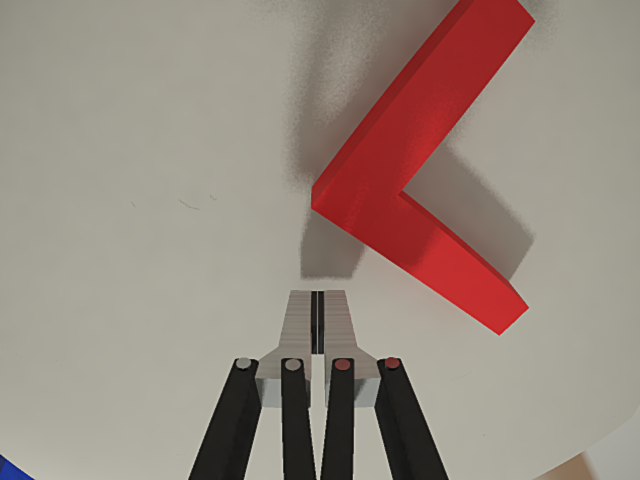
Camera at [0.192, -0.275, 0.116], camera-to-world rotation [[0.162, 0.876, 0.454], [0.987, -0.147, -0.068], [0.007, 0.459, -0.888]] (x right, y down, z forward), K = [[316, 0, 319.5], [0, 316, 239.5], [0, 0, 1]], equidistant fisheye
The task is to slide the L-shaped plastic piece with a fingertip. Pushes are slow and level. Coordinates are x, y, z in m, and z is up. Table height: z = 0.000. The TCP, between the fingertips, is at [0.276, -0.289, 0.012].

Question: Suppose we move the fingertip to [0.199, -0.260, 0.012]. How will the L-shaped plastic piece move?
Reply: It slides, and turns clockwise by about 30° (seen from above).
